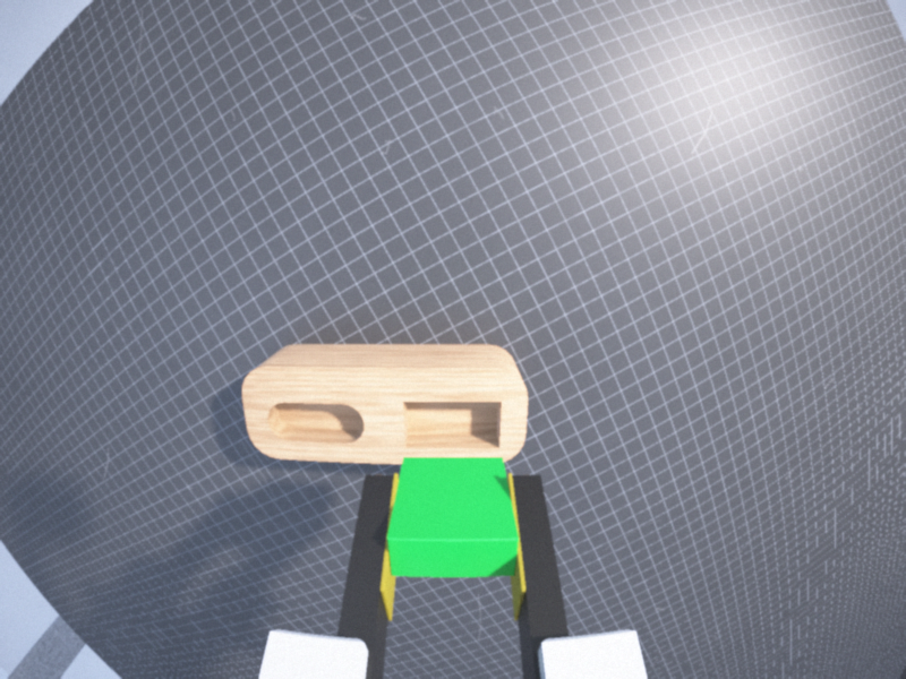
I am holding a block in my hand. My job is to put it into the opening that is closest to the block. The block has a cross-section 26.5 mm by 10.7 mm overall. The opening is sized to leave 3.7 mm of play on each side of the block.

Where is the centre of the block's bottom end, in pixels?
[453, 473]
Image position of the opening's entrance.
[452, 425]
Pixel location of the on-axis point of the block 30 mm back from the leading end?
[452, 543]
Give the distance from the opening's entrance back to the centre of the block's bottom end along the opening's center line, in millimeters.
37.6 mm
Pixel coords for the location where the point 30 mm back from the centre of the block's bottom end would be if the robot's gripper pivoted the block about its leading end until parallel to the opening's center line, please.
[453, 542]
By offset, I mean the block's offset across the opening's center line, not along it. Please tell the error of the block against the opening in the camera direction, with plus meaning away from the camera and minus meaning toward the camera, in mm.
-2.7 mm
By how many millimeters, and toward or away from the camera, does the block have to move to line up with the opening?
2.7 mm away from the camera.
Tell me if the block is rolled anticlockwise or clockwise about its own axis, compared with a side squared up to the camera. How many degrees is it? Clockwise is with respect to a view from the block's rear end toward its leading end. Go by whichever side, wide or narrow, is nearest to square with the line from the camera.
0 degrees
